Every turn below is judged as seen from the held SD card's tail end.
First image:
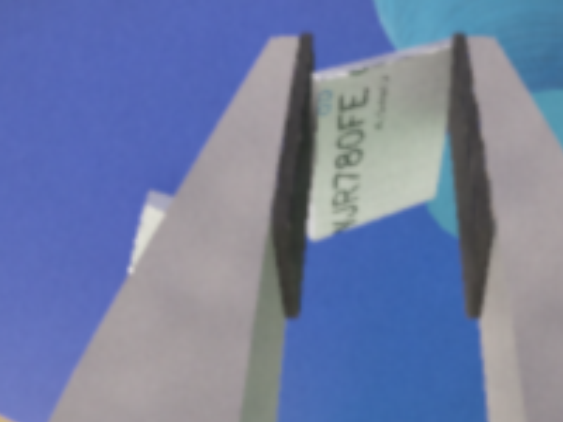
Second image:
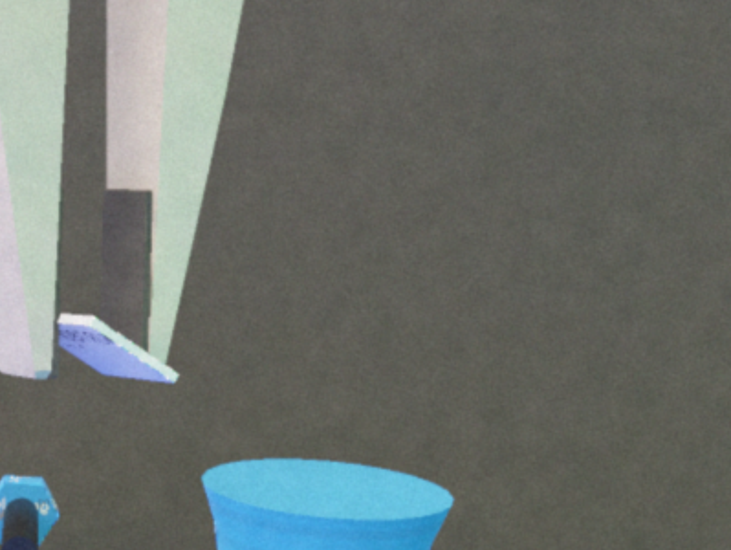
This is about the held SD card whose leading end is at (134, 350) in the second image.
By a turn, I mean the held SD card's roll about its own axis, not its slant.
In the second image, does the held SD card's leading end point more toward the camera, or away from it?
Toward
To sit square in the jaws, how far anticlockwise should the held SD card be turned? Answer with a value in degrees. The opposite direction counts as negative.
-31
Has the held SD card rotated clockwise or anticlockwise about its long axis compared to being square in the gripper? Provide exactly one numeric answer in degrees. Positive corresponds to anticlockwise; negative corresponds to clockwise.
31
